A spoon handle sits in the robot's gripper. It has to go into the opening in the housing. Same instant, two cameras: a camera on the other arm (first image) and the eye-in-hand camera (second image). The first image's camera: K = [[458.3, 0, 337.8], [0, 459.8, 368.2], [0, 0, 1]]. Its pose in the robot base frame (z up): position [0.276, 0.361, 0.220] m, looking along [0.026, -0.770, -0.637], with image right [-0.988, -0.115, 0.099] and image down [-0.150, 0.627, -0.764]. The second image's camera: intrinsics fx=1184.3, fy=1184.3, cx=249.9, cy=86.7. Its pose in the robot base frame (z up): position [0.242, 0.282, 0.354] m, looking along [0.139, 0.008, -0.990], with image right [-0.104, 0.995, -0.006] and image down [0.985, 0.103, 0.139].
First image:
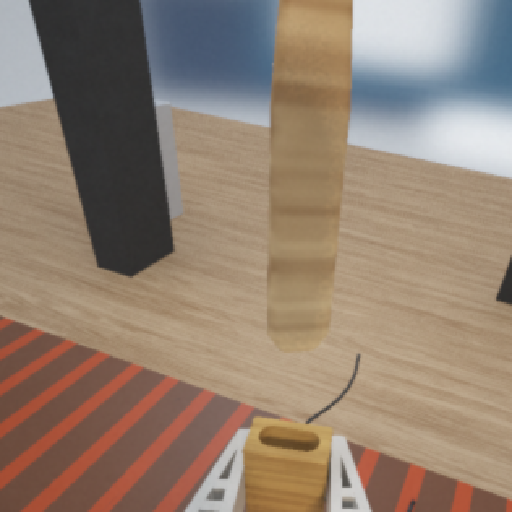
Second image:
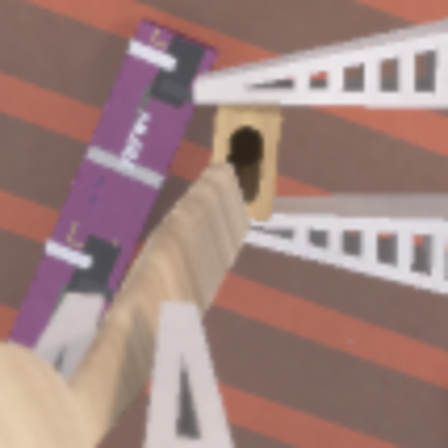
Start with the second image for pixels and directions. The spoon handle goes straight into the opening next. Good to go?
Not yet. Tilt the spoon handle's tail end 8° right, pivoting on its leading end. Turn it 23° clockwise, as seen from its tail end. Move the spoon handle 1.6 mm right and 1.1 mm toward the bottom of the picture. Then guide it straight in.
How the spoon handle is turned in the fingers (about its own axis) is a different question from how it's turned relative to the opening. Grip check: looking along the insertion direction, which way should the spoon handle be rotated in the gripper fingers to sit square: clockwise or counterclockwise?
Clockwise
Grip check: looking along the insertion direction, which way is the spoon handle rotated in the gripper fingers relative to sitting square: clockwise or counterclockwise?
Counterclockwise
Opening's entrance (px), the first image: x=289, y=438
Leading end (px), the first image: x=297, y=348
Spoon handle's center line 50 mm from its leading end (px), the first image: x=312, y=76
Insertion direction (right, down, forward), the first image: [-0.09, 0.77, 0.64]
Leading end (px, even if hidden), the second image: x=232, y=194
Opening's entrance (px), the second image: x=244, y=166
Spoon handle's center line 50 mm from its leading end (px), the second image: x=169, y=286
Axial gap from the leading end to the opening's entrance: 27.5 mm
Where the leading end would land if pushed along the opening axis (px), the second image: x=235, y=160
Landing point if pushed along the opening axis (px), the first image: x=294, y=434
